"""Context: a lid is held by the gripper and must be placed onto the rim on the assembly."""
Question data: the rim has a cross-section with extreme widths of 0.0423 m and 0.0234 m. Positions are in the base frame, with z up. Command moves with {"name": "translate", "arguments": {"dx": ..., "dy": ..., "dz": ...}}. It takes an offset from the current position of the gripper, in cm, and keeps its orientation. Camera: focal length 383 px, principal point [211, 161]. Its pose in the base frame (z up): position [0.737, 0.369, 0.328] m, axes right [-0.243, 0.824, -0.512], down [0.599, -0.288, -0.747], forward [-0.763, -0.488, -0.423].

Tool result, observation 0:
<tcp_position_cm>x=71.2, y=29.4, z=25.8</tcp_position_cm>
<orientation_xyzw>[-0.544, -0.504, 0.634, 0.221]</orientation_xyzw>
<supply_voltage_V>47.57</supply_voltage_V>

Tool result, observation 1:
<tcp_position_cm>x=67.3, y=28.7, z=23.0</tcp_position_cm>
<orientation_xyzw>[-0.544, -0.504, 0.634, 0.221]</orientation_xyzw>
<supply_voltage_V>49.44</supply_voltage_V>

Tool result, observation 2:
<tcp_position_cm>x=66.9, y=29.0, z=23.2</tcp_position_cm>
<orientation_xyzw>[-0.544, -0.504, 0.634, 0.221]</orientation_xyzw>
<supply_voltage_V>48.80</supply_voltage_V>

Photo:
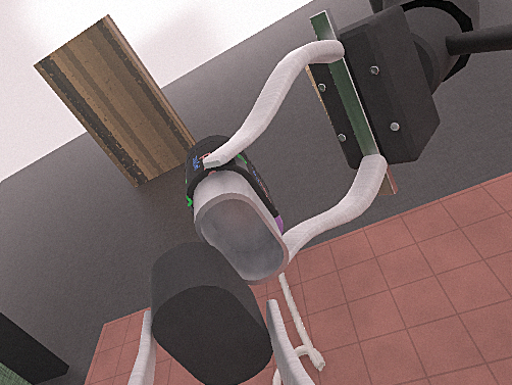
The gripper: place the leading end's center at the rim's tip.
{"name": "translate", "arguments": {"dx": -1.2, "dy": 1.9, "dz": 0.9}}
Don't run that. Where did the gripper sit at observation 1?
x=67.3, y=28.7, z=23.0
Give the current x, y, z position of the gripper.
x=66.9, y=29.0, z=23.2
